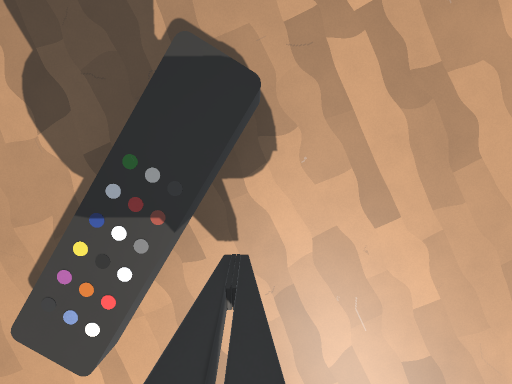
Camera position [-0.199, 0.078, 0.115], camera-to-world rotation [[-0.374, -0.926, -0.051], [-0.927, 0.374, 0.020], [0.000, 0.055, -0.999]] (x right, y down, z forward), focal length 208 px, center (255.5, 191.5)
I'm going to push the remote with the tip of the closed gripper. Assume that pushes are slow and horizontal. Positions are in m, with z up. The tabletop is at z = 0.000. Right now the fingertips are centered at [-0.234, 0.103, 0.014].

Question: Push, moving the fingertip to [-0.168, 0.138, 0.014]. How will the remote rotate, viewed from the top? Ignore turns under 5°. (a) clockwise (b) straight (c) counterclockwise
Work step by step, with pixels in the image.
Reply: The push goes from [236, 263] to [117, 166].
In the image, it goes mostly left.
The center of mass is at [142, 209]. Projected to the push's height, it's at [136, 210].
The push's line passes above the center of mass.
Pushing left, above the center of mass, turns it counterclockwise.
Answer: c

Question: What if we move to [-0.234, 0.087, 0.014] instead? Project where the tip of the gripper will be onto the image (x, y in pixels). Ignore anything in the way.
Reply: [265, 252]
